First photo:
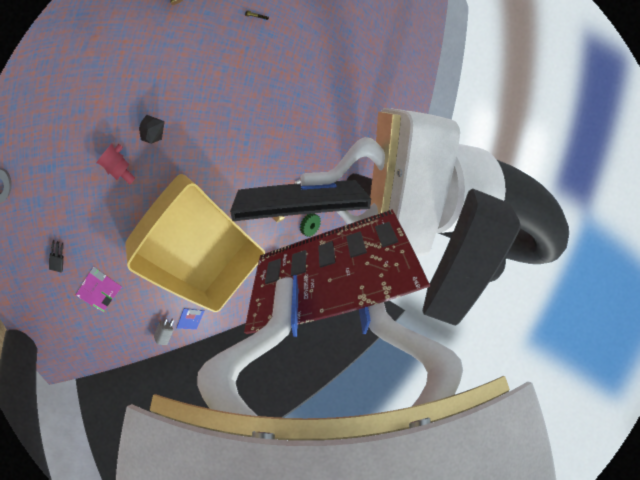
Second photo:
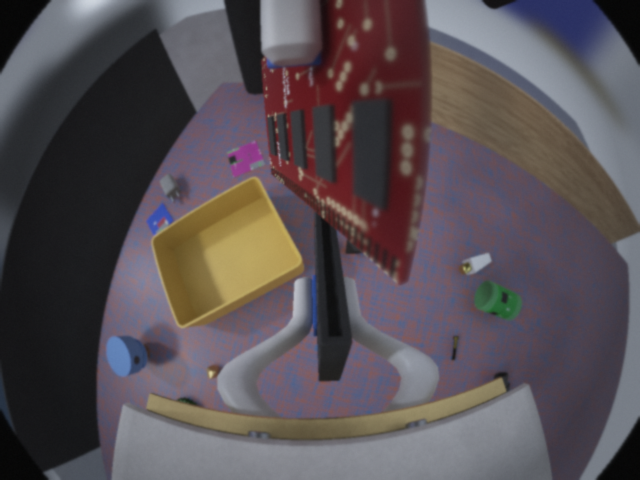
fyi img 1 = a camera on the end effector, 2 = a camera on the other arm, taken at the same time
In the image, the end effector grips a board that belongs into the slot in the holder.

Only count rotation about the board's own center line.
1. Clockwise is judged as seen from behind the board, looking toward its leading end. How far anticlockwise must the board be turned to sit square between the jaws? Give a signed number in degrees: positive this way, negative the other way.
-23
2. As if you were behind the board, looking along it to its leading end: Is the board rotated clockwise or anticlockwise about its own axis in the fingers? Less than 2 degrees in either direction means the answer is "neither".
Anticlockwise
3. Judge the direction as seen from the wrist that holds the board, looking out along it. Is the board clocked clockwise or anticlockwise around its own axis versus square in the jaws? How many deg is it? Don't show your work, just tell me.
23 degrees anticlockwise
